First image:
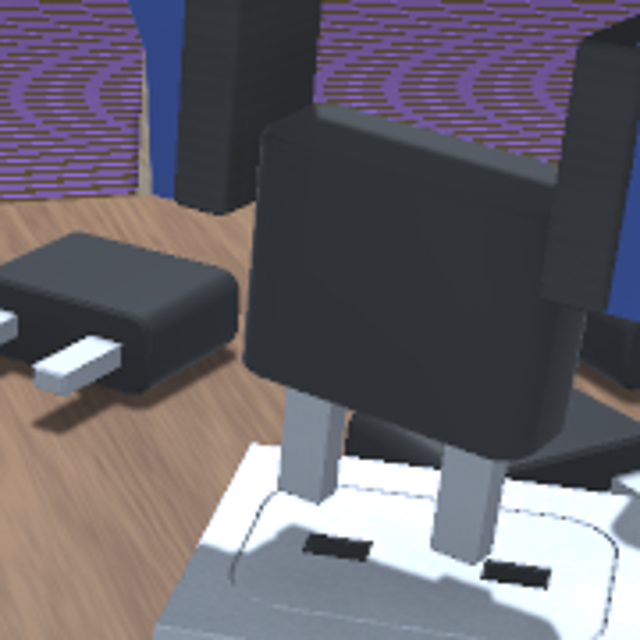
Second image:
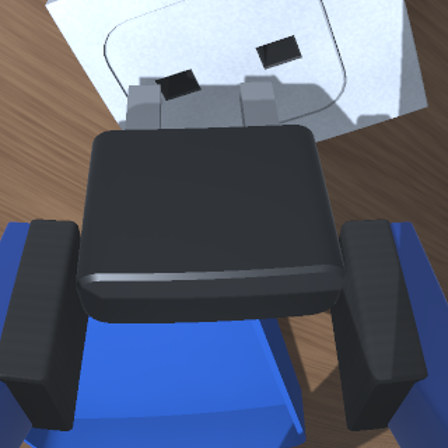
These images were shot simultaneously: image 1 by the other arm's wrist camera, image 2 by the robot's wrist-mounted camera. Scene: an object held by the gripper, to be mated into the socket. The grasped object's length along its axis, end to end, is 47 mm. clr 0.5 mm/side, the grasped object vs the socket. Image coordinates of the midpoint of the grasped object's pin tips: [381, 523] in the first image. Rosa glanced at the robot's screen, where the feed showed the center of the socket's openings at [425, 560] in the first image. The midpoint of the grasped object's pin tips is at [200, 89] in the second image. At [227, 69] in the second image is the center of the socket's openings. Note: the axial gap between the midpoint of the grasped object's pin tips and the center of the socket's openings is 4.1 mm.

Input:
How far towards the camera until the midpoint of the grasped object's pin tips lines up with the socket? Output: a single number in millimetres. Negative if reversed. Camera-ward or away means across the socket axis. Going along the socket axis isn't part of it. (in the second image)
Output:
+2.0

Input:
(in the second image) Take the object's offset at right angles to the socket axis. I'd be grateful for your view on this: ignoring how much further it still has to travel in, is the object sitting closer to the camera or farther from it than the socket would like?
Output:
farther

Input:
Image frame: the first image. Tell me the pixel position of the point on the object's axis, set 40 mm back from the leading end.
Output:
[423, 219]

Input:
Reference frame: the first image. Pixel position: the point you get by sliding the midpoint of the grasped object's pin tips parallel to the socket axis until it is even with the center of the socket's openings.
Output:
[377, 552]

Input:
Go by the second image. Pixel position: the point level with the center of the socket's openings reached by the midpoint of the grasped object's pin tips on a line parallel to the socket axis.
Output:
[200, 77]

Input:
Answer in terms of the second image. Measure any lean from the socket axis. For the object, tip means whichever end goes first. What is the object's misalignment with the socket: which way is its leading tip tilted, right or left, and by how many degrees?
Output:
Left, 3 degrees

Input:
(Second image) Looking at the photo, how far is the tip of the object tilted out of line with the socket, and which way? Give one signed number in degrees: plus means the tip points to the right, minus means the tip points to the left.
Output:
-3°

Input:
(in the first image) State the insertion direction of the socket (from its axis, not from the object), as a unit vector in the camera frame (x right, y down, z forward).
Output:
[-0.01, 0.85, 0.53]

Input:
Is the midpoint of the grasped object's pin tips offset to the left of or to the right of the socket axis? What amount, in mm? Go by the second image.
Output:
Left, 5.6 mm

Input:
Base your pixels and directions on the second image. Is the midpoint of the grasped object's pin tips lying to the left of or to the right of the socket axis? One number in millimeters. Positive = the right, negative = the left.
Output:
-5.6

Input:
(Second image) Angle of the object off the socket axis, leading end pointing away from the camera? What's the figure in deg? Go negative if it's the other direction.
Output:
-4

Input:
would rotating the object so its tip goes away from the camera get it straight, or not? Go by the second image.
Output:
yes

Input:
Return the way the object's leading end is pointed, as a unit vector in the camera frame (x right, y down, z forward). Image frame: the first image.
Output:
[0.00, 0.80, 0.60]

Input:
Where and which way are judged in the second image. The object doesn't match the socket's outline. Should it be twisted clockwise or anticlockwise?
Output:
anticlockwise

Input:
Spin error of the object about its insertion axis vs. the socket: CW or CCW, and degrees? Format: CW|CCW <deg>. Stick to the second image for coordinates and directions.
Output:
CW 22

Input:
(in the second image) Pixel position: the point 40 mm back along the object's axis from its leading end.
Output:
[209, 259]

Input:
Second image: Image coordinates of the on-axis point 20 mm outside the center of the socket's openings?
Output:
[230, 134]

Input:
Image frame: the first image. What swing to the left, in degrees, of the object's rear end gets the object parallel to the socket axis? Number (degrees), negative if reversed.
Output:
+1

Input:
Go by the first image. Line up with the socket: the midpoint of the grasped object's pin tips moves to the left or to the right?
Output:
Right

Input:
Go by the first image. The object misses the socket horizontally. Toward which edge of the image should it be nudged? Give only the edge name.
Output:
right
